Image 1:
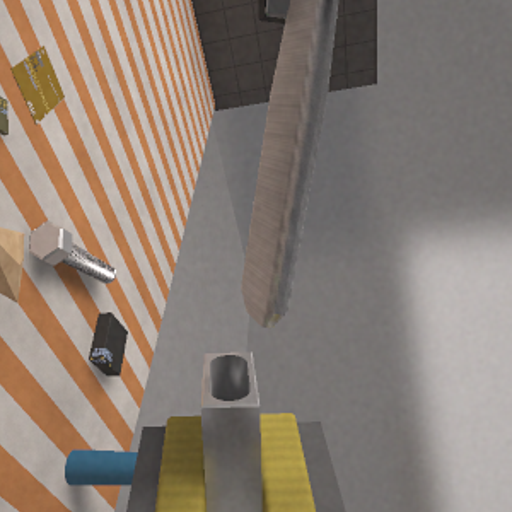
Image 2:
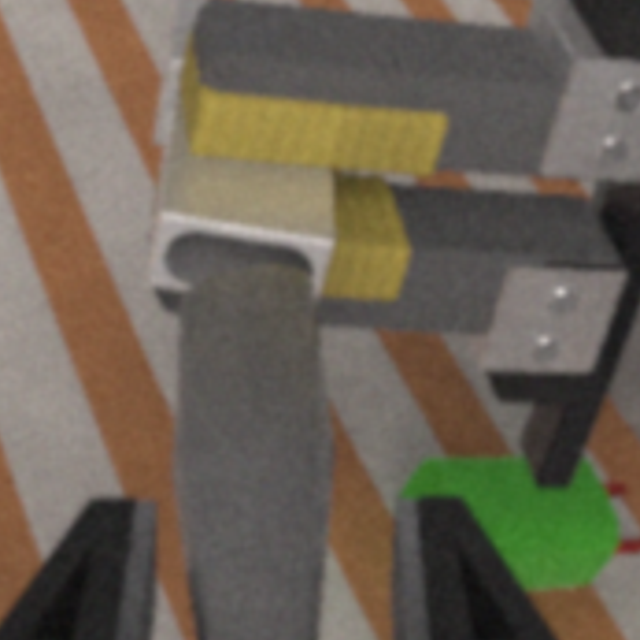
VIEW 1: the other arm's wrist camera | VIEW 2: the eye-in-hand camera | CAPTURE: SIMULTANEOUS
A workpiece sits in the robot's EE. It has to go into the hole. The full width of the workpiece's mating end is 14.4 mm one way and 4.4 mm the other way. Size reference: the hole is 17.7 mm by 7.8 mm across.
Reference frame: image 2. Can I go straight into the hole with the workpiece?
No. Swing the workpiece's rear end 2.1° left and 9.6° away from the camera, pivoting on its leading end. Roll it 21.3° clockwise, as seen from its rear end. Move the workpiece 6.2 mm away from the camera. Then push it straight in.
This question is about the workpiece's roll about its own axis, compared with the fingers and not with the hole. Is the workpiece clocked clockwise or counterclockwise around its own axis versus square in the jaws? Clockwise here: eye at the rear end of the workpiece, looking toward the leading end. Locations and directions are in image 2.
Counterclockwise
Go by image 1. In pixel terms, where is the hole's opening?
(229, 375)
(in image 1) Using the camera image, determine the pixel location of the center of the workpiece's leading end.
(259, 318)
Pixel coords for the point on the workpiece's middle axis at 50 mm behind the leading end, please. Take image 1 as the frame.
(307, 31)
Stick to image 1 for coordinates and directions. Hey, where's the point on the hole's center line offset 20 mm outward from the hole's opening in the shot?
(225, 279)
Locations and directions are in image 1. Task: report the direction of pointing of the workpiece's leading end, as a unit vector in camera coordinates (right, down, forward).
[-0.12, 0.95, 0.29]
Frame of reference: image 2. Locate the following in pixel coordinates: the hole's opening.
(238, 265)
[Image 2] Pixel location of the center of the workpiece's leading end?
(246, 280)
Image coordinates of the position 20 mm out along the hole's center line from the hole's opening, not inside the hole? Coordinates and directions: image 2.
(232, 368)
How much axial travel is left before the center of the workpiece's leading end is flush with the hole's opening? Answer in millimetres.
12.0 mm
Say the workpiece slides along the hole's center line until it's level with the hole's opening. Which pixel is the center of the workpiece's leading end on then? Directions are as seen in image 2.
(249, 221)
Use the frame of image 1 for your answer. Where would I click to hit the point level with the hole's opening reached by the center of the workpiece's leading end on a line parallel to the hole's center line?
(260, 374)
